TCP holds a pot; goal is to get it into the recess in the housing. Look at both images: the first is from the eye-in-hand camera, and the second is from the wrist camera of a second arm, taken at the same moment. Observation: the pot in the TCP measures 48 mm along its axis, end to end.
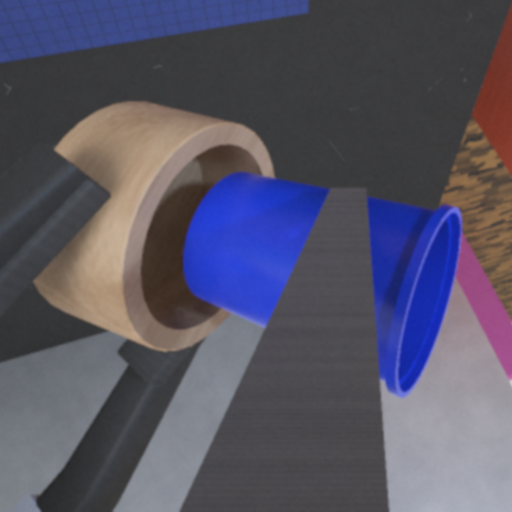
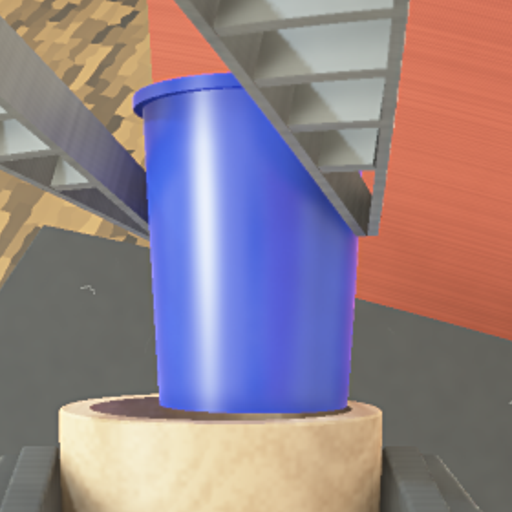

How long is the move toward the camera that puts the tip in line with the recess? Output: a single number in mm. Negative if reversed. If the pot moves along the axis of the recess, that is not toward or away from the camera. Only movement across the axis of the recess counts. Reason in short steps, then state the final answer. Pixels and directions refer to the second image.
The second image: tip at (253, 403), recess at (220, 406)
The first image: tip at (228, 235), recess at (212, 236)
Let g be the gap along the axis, d the offset away from the second image's camera, and s the offset to the right in the second image
s ≈ 5.0 mm
In the second image it looks 0.4 mm out along the axis: 1.0 g + 0.1 d = 0.4
In the first image it looks -1.3 mm across the axis (down is positive): -0.96 d + 0.27 s = -1.3
Solving: g = 0.1 mm, d = 2.8 mm
Answer: 2.8
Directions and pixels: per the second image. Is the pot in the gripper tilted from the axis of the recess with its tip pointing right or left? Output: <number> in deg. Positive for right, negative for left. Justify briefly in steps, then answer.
Tip at (253, 403)
30 mm back along its center line: (254, 210)
If it were straight, that would be at (254, 210)
The difference has a component of 0.0 px left
At about 6.53 px/mm, that's 0.0 / 6.53 = 0.0 mm
Its rear end leans asin(0.0 / 30) = 0° that way
Answer: 0
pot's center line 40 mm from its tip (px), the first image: (396, 288)
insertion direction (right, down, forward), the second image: [0.00, 0.98, 0.19]
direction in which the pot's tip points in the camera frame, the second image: [0.00, 0.98, 0.19]
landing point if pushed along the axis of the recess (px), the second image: (253, 404)
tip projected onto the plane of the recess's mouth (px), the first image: (228, 235)
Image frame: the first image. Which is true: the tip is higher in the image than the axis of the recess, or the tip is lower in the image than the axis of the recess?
higher
